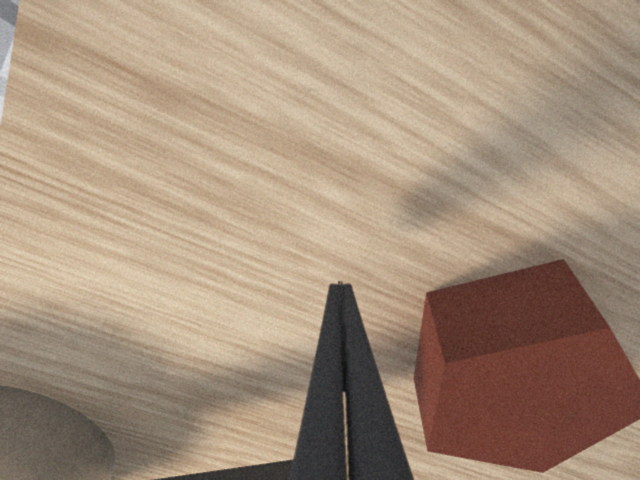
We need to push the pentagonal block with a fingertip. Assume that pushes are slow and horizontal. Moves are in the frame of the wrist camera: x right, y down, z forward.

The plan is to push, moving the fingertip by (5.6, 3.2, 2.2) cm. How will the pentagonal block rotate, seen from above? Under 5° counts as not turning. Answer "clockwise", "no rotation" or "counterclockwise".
no rotation
